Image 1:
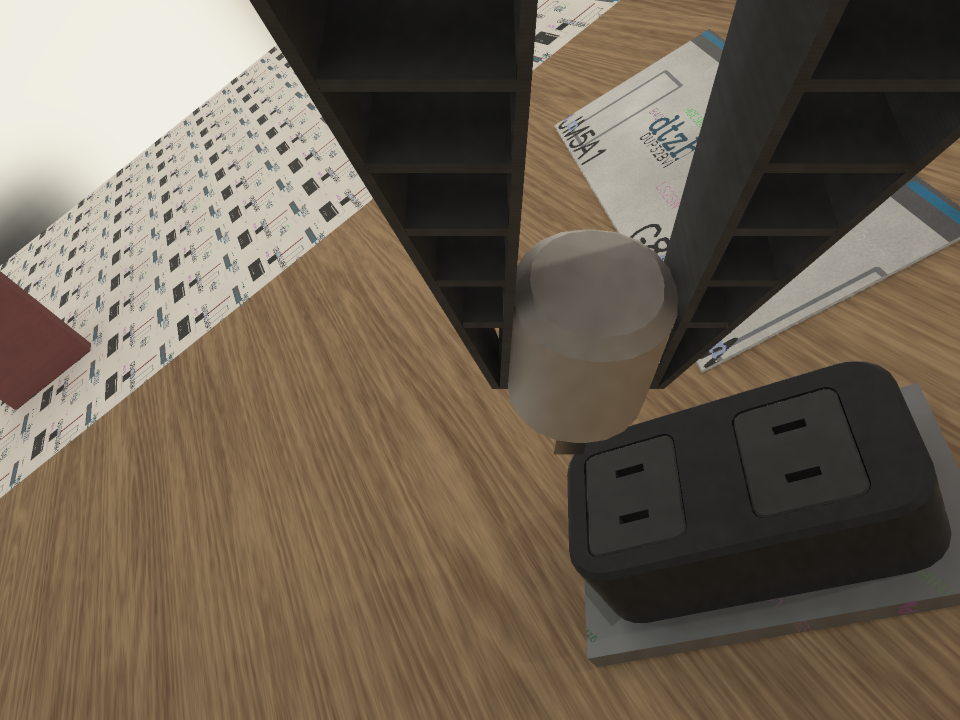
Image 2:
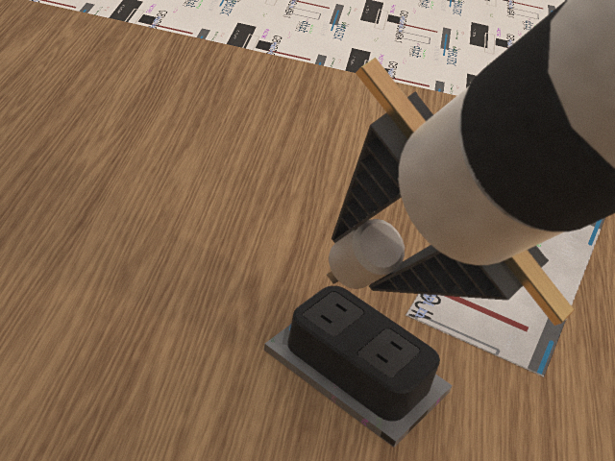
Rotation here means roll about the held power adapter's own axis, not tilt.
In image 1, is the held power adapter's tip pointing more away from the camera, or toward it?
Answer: Away
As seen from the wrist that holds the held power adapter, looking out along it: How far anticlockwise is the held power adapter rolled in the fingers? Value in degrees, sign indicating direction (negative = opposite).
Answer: 0
